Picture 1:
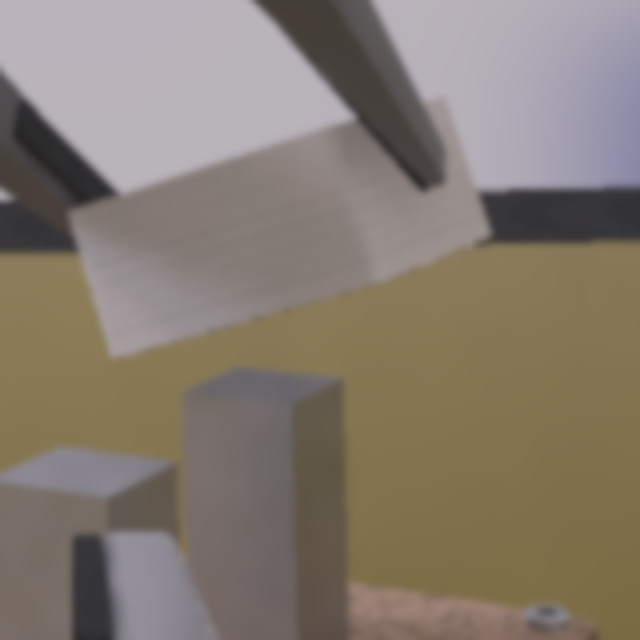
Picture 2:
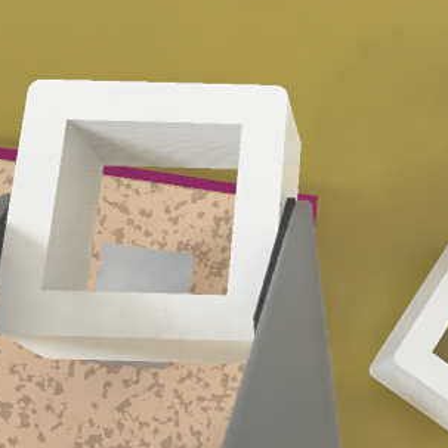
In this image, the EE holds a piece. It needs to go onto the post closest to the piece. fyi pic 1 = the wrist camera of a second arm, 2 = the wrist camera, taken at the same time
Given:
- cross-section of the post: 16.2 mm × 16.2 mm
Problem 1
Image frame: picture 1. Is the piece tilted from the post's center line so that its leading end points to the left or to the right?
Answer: right

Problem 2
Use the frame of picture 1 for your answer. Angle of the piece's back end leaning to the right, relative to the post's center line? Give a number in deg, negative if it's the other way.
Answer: -16

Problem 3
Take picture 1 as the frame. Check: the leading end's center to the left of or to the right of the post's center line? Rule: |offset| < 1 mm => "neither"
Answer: right

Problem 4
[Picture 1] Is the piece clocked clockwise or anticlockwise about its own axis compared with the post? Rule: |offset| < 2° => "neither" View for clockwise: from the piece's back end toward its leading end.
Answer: neither

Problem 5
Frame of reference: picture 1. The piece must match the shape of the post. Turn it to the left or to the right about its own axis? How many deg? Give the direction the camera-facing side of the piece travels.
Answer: left, 1°

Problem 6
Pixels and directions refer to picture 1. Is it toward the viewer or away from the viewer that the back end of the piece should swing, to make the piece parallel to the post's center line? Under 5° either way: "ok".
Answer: toward

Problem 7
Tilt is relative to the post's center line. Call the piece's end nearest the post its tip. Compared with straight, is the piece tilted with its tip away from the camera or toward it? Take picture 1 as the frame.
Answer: It's tilted with its tip toward the camera.

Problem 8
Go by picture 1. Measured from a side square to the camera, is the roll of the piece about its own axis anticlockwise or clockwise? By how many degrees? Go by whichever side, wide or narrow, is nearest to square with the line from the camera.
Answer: clockwise, 27°

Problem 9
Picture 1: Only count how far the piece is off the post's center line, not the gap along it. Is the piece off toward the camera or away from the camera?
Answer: away from the camera
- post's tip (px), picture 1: (263, 385)
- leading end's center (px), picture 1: (306, 296)
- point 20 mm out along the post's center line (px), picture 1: (259, 236)
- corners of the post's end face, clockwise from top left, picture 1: (181, 392), (237, 367), (343, 378), (291, 404)
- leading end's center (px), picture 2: (174, 242)
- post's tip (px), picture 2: (143, 292)
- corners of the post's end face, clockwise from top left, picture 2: (102, 242), (194, 254), (183, 341), (89, 331)
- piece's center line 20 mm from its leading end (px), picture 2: (145, 205)
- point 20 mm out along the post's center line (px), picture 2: (152, 266)
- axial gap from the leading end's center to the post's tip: 10.9 mm
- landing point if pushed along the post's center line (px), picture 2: (167, 257)
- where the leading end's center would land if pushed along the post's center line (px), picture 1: (308, 376)
